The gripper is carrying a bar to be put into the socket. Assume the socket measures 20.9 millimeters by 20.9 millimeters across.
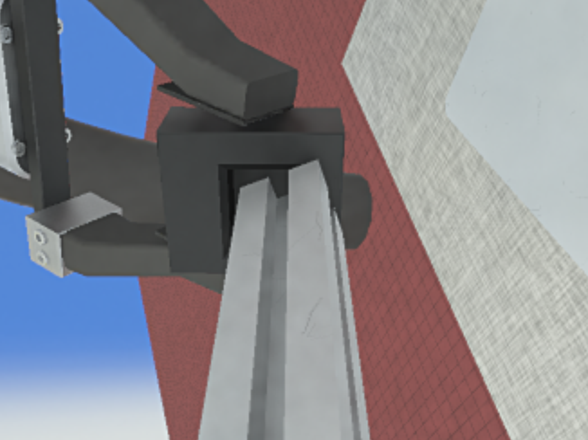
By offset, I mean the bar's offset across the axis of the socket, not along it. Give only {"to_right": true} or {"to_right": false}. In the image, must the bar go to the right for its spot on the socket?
{"to_right": false}
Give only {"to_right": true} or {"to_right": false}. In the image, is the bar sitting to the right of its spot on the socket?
{"to_right": true}
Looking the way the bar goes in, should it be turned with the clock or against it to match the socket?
With it
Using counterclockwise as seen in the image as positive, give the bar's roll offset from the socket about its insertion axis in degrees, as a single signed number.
20
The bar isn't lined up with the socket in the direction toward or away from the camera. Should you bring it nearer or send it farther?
Farther
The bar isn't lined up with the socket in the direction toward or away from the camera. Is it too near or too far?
Too near
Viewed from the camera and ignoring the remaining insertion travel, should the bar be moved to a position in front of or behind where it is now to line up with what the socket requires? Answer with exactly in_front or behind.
behind
